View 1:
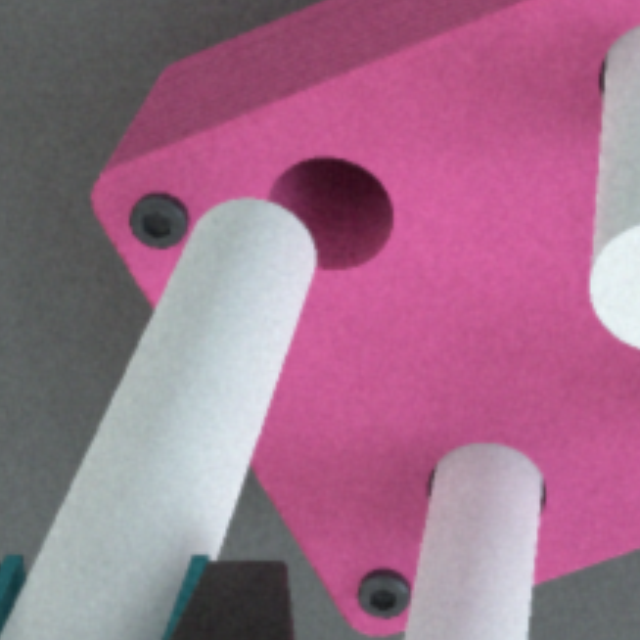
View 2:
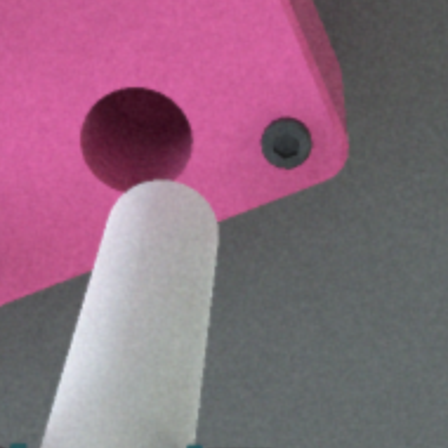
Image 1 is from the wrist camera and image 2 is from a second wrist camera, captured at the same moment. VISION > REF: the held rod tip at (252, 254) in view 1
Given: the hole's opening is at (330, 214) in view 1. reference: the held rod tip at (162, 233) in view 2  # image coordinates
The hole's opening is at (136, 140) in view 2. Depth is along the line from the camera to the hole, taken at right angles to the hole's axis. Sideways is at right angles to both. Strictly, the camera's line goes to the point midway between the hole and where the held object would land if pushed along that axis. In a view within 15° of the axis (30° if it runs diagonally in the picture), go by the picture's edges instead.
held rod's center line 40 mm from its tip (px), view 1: (121, 577)
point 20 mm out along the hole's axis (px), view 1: (288, 335)
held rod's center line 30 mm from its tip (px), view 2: (127, 405)
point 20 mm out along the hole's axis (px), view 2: (113, 222)
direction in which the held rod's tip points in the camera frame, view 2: [0.00, -0.21, 0.98]
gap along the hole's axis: 14 mm
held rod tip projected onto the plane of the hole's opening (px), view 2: (174, 176)
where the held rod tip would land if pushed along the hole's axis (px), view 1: (283, 177)
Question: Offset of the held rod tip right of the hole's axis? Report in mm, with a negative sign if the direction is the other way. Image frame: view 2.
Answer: 4
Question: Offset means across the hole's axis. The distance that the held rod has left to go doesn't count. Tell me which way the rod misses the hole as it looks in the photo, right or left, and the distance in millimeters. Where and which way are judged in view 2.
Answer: Right, 4 millimeters
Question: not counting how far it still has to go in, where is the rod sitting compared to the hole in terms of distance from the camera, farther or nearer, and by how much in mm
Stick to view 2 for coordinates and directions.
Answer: farther, 3 mm
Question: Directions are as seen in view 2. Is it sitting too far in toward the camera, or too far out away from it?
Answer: Too far out away from it
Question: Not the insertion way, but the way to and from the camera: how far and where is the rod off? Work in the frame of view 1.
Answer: 2 mm too close to the camera
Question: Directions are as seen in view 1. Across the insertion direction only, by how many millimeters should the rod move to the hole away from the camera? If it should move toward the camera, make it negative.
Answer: +2 mm
